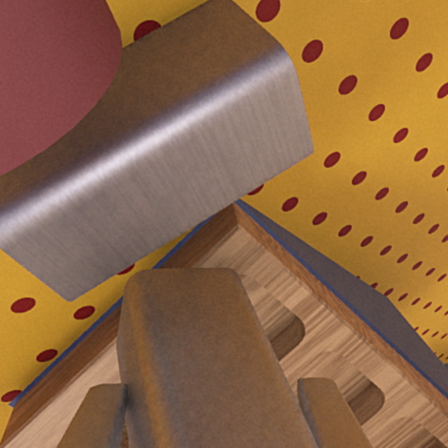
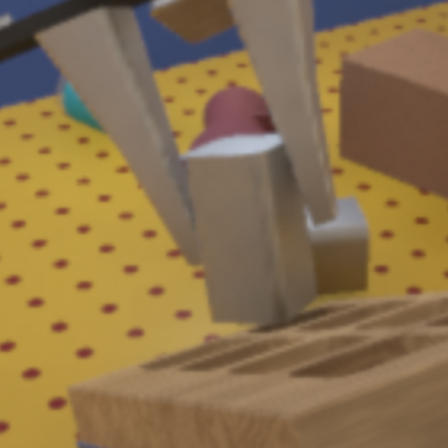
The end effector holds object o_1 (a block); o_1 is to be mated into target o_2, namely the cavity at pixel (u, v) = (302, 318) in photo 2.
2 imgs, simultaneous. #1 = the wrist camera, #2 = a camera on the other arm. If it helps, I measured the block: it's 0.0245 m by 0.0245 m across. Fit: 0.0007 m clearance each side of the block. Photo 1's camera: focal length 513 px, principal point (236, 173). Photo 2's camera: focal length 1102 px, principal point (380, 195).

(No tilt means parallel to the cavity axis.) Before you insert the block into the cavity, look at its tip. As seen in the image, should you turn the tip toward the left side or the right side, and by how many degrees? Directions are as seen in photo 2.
The right side, 6 degrees
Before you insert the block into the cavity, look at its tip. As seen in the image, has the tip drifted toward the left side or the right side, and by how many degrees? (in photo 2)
The left side, 6 degrees
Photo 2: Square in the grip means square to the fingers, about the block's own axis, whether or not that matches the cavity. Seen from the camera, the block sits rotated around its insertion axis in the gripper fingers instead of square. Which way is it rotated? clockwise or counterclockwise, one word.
clockwise
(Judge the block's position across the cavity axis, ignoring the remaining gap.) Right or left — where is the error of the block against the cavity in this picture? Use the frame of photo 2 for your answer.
Left
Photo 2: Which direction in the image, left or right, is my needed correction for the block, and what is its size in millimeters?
Right, 9.0 mm
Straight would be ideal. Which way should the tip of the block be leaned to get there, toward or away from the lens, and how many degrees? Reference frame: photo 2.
Toward the lens, 14°
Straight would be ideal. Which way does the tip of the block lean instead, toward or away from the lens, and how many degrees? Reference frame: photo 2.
Away from the lens, 14°
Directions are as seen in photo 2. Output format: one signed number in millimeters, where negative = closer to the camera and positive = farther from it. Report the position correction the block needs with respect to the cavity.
-13.8
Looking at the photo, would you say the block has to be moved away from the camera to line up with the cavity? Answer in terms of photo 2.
No
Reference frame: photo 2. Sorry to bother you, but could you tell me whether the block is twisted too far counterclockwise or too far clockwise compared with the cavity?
Counterclockwise
